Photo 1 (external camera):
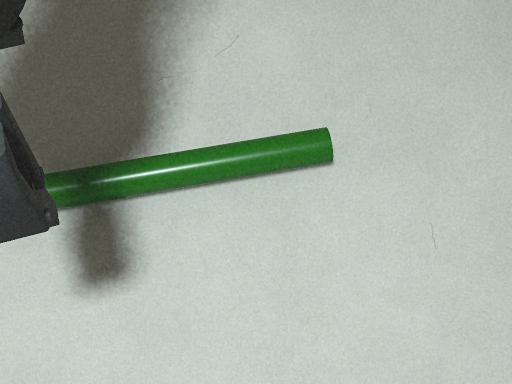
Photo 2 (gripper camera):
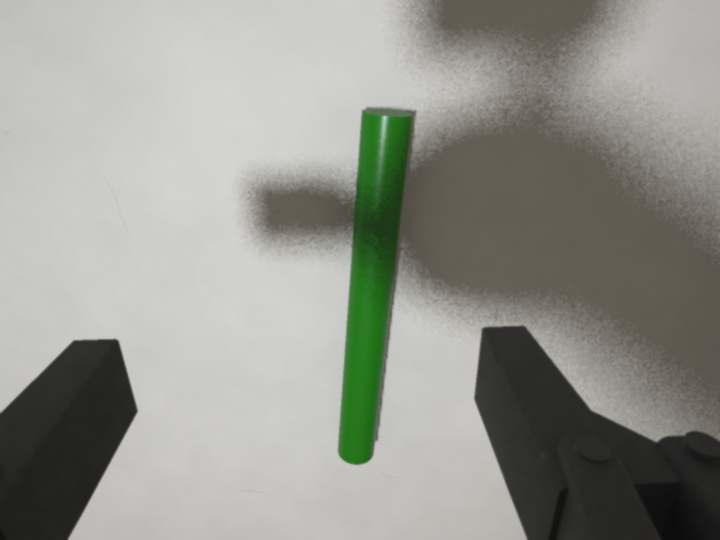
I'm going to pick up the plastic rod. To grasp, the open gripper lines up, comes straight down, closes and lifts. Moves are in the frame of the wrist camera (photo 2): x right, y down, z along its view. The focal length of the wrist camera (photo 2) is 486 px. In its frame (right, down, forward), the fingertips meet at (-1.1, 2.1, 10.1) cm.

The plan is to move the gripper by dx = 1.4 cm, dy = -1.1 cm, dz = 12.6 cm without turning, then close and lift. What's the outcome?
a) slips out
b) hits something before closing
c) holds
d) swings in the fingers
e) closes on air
c

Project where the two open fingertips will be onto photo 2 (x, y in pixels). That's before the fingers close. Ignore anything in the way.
(288, 294) and (442, 289)

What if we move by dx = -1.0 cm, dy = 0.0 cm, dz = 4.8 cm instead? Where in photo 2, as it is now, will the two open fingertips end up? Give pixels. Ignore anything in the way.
(170, 342) and (406, 334)

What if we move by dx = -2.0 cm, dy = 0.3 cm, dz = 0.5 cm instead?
(46, 385) and (380, 374)
